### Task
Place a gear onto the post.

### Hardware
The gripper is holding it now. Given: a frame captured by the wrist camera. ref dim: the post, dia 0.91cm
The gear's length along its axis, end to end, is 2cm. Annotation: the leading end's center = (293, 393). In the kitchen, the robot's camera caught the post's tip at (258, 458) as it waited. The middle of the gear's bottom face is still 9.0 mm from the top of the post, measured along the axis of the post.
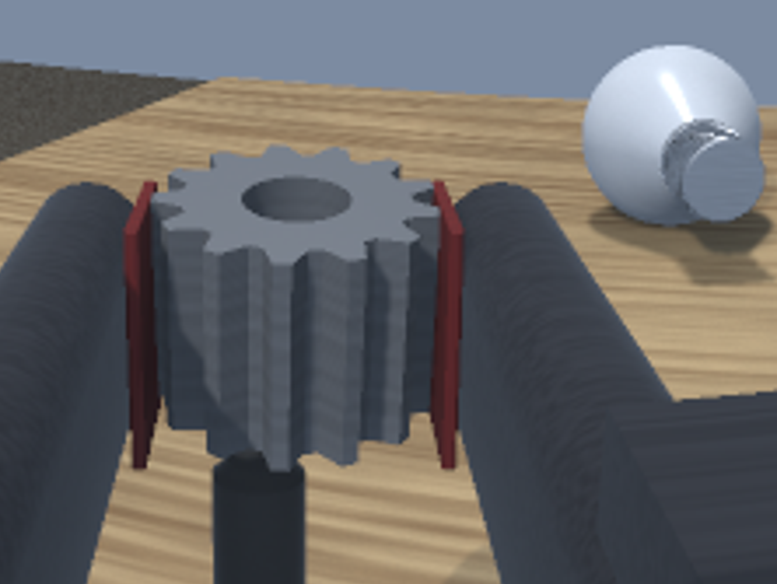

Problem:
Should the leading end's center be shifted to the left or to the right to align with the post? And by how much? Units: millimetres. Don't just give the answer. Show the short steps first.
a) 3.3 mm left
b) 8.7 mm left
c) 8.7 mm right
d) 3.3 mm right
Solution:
Leading end at (293, 393), post at (258, 458)
Gap along the axis ≈ 9.0 mm
Pushed straight on, it lands at (293, 478)
Its miss has a component of 35.1 px to the right
Scale that way ≈ 10.68 px/mm
Offset = 35.1 / 10.68 = 3.3 mm
Final answer: a

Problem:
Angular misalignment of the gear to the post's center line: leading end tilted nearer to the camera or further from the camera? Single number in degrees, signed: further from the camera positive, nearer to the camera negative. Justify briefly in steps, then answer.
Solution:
Leading end at (293, 393)
10 mm back along its center line: (295, 298)
If it were straight, that would be at (293, 291)
The difference has a component of 5.8 px nearer to the camera
At about 3.81 px/mm, that's 5.8 / 3.81 = 1.5 mm
Its tail end leans asin(1.5 / 10) = 9° that way, so its leading end points further from the camera
Final answer: +9

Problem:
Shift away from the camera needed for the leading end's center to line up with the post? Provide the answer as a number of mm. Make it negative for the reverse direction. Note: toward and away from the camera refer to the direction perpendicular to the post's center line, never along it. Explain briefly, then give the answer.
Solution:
Leading end at (293, 393), post at (258, 458)
Gap along the axis ≈ 9.0 mm
Pushed straight on, it lands at (293, 478)
Its miss has a component of 20.0 px nearer to the camera
Scale that way ≈ 4.73 px/mm
Offset = 20.0 / 4.73 = 4.2 mm
Final answer: +4.2
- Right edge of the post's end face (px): (289, 458)
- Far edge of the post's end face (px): (258, 445)
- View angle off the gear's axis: 57 degrees
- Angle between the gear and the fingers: 82 degrees
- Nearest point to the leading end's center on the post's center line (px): (257, 375)
